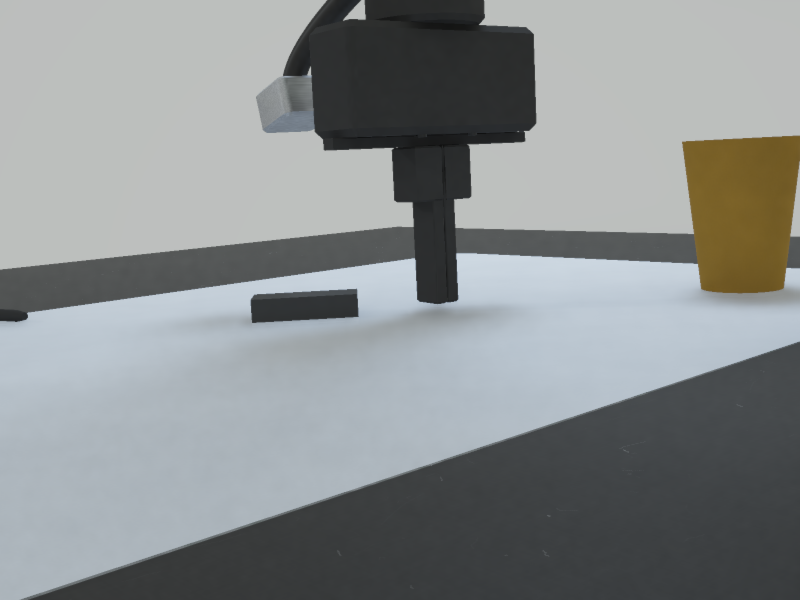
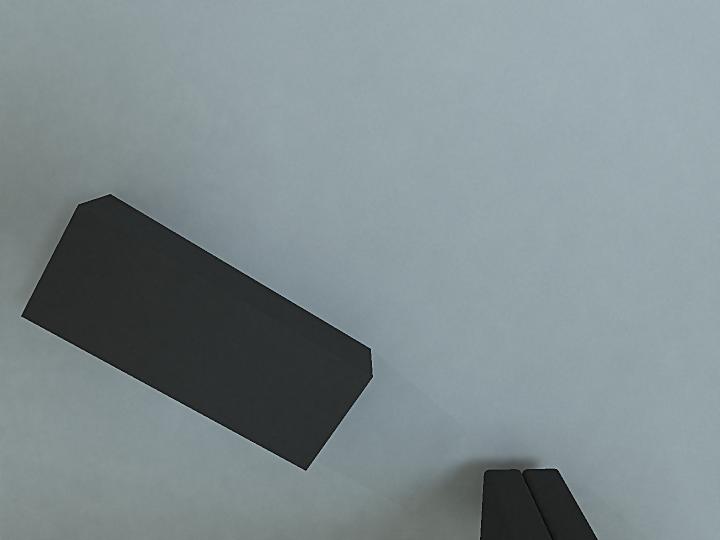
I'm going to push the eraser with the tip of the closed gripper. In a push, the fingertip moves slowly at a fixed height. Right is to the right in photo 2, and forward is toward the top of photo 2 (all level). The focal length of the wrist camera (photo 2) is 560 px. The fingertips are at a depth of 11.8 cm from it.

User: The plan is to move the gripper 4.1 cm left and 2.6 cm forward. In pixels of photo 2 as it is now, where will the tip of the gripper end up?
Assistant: (319, 391)

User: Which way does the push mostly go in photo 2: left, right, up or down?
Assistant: left

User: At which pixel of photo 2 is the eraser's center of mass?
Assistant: (209, 333)

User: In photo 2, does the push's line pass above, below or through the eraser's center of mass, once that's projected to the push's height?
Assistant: Through it

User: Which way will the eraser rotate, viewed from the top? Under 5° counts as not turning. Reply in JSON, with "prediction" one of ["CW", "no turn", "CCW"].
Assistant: {"prediction": "no turn"}
